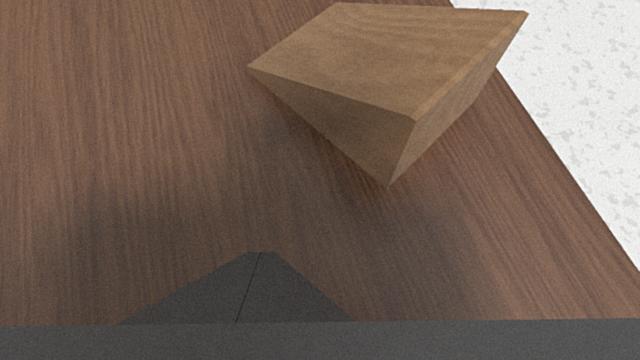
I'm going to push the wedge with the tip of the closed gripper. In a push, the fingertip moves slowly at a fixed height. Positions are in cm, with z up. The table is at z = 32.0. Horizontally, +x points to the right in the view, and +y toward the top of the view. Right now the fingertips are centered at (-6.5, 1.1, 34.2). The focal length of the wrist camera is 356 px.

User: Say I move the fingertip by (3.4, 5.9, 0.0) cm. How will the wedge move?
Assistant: It slides along with almost no turn.

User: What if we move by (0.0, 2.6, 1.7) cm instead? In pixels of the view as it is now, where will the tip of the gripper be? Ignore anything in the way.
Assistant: (259, 142)

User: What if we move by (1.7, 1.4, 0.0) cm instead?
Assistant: (328, 212)

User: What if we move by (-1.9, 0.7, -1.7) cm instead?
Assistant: (208, 250)

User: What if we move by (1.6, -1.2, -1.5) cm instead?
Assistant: (322, 315)

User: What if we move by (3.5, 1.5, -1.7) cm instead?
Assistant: (382, 227)
